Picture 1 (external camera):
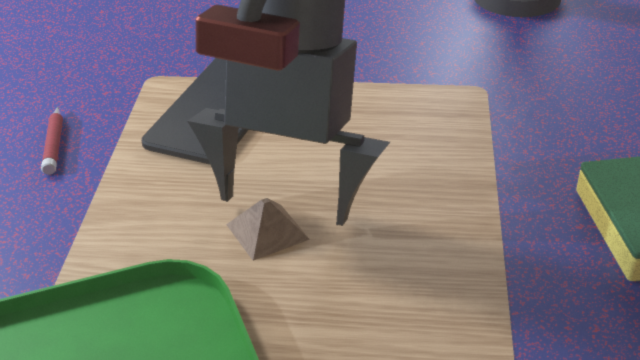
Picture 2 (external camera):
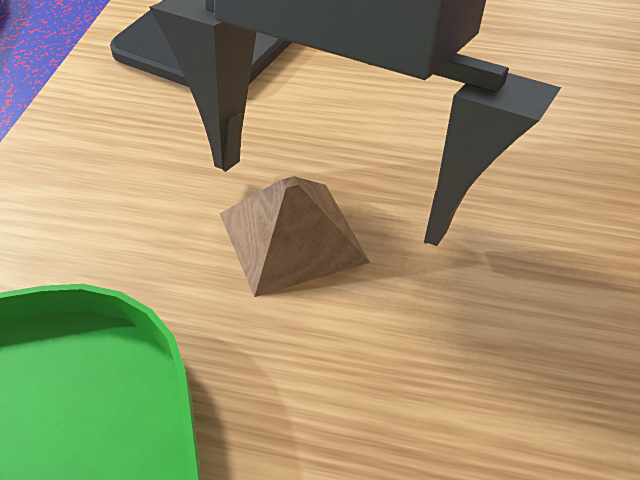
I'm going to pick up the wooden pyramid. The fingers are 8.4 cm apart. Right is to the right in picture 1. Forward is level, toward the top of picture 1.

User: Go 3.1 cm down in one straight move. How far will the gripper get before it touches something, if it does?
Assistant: About 0.9 cm
